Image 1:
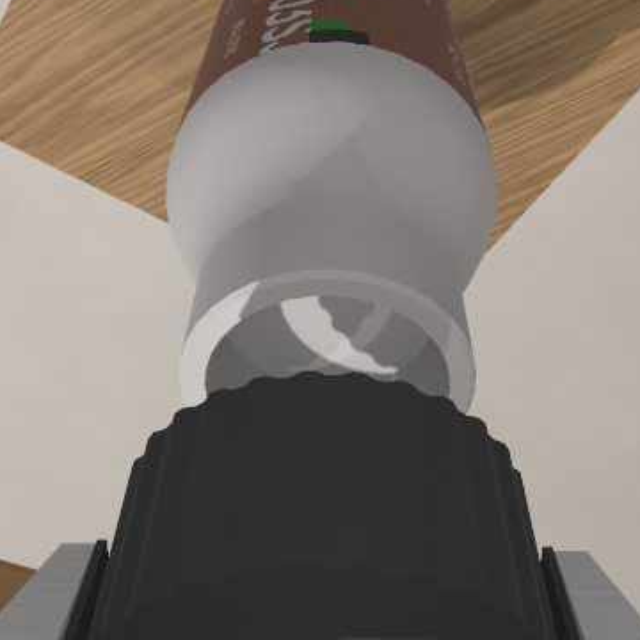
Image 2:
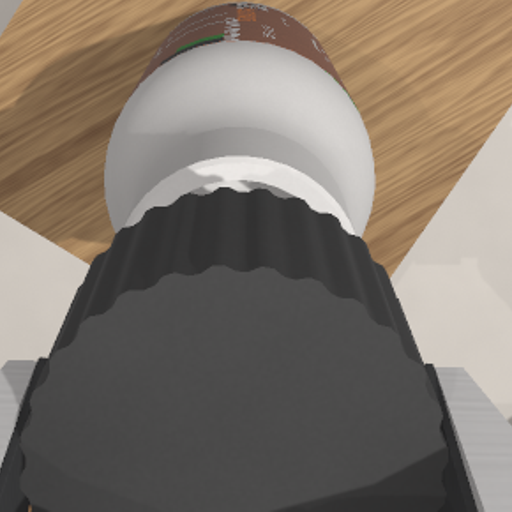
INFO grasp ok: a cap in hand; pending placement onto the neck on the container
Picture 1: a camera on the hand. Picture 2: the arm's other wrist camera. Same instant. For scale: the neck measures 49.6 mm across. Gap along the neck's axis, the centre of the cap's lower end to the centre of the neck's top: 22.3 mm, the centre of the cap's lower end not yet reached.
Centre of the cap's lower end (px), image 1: (325, 512)
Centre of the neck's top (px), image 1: (327, 389)
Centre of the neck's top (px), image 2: (238, 279)
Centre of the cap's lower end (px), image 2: (236, 349)
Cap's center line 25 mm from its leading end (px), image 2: (234, 468)
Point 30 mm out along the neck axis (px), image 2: (236, 380)
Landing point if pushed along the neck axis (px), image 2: (237, 279)
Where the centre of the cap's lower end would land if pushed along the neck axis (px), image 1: (328, 388)
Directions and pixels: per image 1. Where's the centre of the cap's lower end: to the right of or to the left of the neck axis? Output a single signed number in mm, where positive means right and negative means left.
0
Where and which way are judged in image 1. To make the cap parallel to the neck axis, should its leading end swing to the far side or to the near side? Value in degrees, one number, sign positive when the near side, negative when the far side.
0
